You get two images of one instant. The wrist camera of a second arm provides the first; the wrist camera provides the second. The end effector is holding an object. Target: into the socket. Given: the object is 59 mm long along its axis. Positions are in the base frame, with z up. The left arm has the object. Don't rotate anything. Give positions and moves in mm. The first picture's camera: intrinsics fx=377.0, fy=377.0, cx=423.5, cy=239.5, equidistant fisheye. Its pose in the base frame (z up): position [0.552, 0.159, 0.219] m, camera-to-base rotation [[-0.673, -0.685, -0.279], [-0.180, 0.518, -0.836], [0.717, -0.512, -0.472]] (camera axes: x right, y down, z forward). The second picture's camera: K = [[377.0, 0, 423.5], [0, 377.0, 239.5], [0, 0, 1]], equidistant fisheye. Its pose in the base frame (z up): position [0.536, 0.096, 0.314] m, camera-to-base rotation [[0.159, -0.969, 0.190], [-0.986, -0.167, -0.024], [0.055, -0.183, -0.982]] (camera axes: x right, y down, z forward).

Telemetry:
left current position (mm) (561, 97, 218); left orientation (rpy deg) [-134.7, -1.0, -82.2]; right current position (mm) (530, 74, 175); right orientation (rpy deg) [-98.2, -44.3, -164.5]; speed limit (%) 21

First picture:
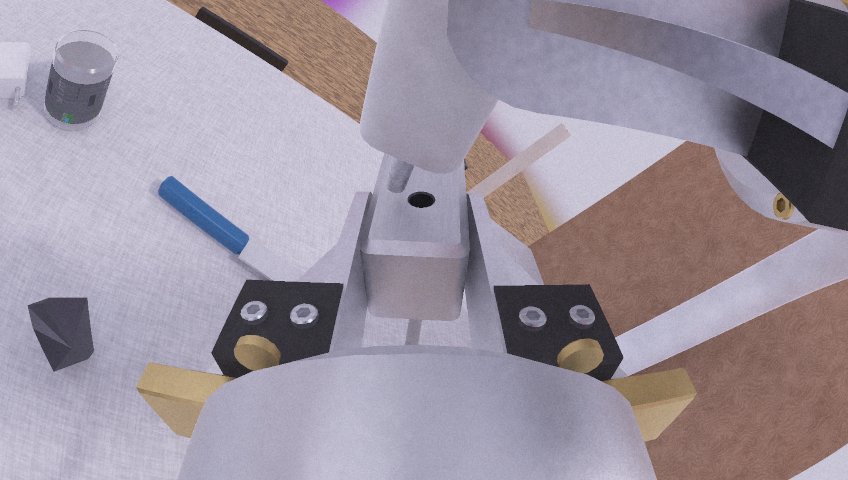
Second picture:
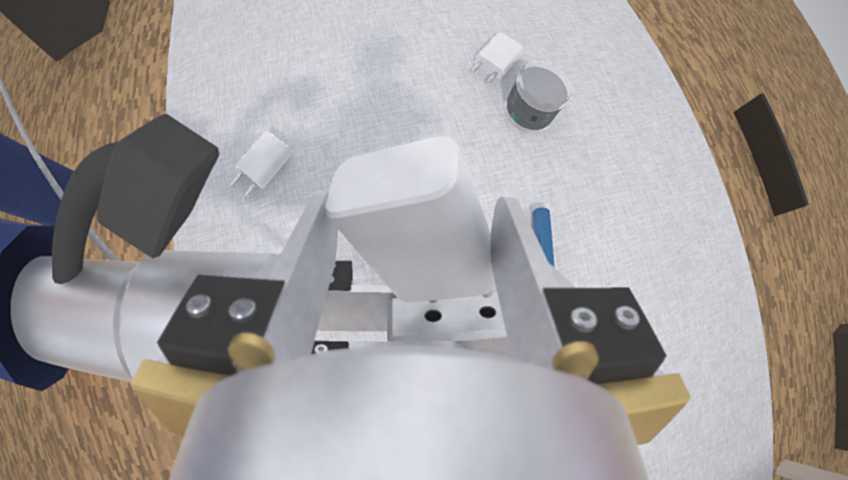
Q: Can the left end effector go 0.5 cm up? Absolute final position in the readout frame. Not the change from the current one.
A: (561, 97, 223)

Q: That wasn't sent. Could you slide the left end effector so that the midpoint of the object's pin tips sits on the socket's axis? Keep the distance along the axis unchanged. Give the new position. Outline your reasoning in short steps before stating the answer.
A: Now at (561, 97, 218)
Move by (-2, 0, 2)
x: 561 - 2 = 559
y: 97 + 0 = 97
z: 218 + 2 = 220
Answer: (559, 97, 220)
